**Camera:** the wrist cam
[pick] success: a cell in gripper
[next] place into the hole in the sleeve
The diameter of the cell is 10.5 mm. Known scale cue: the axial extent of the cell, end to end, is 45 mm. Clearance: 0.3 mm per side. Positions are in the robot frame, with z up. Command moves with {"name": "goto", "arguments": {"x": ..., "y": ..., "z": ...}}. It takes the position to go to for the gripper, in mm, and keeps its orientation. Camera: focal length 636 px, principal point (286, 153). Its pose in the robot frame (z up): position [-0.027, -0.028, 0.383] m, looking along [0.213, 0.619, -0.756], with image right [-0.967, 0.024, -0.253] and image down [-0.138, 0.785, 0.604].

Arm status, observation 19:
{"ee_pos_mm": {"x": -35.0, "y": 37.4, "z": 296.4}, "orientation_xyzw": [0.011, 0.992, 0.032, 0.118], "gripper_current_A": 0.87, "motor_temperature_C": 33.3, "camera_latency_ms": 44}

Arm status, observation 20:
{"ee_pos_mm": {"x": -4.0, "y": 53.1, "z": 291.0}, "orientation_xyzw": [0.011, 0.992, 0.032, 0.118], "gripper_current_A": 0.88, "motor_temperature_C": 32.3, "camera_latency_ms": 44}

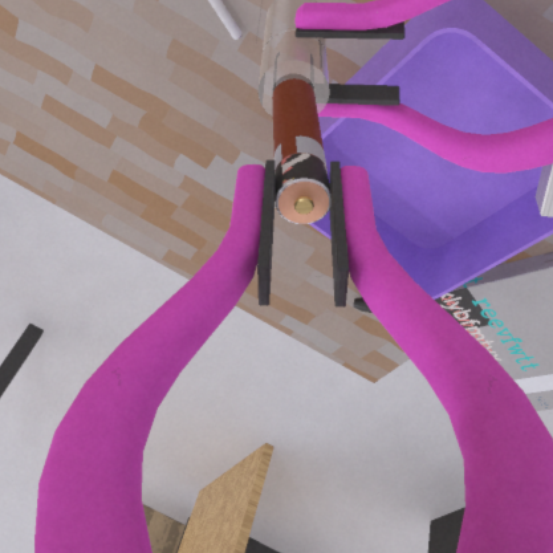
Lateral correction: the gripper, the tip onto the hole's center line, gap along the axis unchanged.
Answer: {"name": "goto", "arguments": {"x": -3.9, "y": 57.4, "z": 291.3}}
